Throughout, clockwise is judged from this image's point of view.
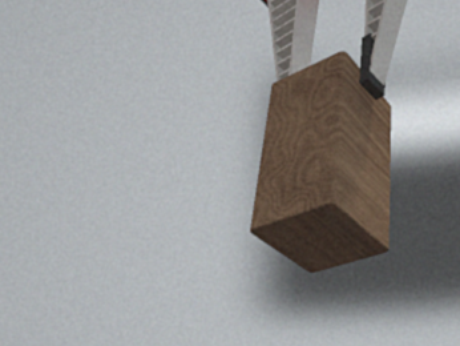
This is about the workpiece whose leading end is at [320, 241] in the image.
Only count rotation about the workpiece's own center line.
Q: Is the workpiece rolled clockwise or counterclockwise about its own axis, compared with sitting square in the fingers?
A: clockwise
